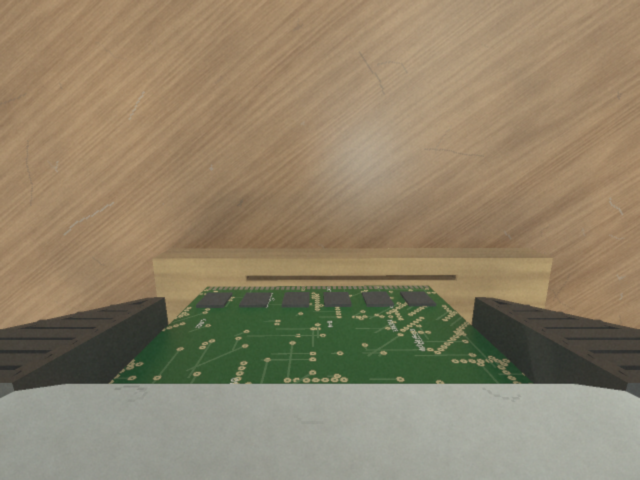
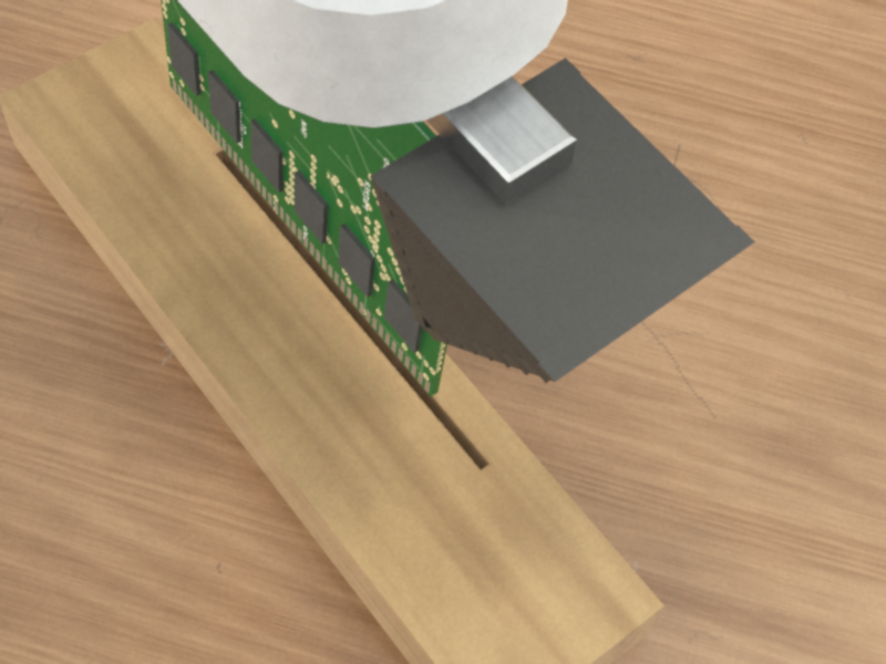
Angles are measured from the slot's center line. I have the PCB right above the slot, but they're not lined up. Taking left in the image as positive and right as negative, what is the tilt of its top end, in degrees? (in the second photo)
-2°
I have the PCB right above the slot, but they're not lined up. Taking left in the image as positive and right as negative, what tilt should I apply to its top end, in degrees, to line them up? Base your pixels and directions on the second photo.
2°
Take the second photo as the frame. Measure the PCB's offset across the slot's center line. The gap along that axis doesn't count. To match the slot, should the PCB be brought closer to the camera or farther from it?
Closer
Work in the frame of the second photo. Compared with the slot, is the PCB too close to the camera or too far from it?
Too far
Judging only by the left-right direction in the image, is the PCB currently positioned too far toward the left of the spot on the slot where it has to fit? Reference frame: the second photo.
Yes
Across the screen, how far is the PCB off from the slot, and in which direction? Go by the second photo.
9 mm to the left
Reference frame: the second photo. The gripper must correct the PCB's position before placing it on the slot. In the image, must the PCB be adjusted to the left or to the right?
To the right
